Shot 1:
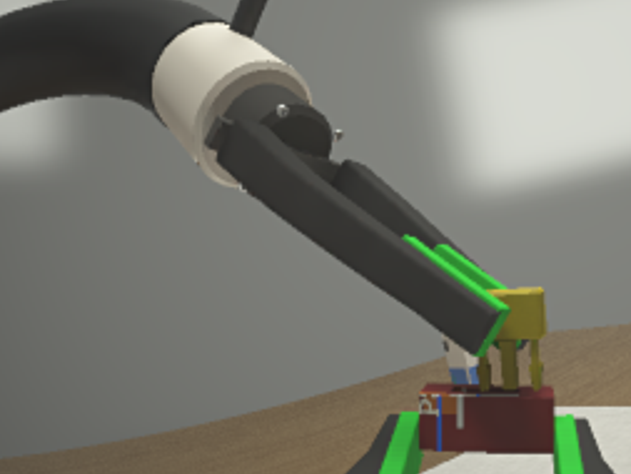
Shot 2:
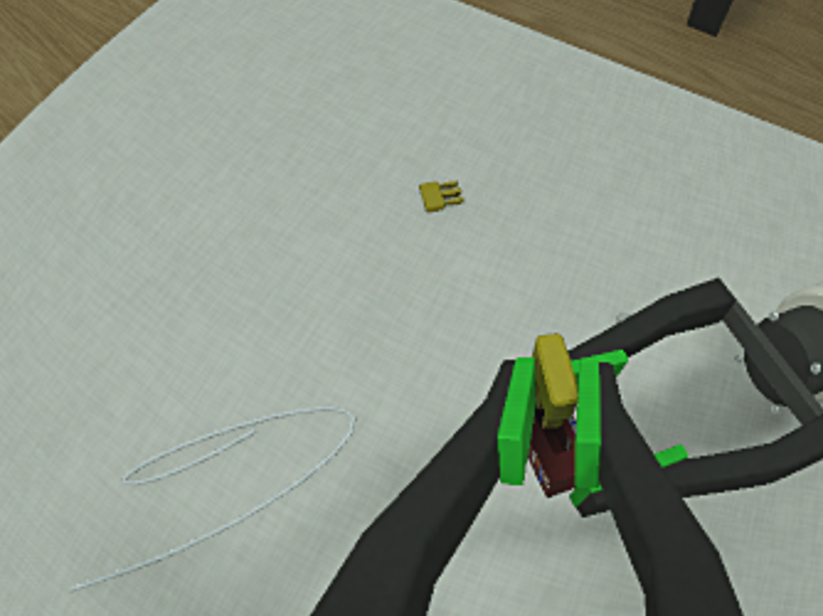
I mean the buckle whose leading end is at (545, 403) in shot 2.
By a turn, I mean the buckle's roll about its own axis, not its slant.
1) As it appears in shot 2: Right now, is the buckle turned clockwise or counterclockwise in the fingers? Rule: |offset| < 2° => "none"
counterclockwise
